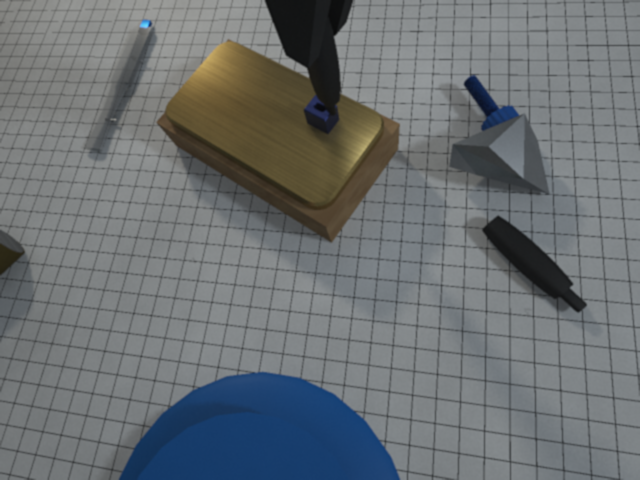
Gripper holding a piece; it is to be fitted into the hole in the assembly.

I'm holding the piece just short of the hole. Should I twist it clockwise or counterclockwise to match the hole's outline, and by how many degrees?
Counterclockwise, 16 degrees.
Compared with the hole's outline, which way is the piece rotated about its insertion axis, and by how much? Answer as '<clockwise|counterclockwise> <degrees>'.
clockwise 16
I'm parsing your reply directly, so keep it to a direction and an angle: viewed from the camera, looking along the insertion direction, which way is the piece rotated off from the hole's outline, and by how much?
clockwise 16°
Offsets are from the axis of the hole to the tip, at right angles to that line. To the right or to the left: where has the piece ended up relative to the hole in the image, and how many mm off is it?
To the right, 4 mm
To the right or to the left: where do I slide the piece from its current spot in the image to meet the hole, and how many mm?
To the left, 4 mm
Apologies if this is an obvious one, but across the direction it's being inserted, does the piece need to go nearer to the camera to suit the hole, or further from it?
further
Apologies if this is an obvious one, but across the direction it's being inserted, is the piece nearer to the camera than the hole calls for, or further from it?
nearer
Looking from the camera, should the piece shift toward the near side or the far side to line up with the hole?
Far side
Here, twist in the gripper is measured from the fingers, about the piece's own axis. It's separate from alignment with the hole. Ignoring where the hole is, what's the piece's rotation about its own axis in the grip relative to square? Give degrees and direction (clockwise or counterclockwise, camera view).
16° clockwise
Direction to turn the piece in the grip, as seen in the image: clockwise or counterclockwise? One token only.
counterclockwise
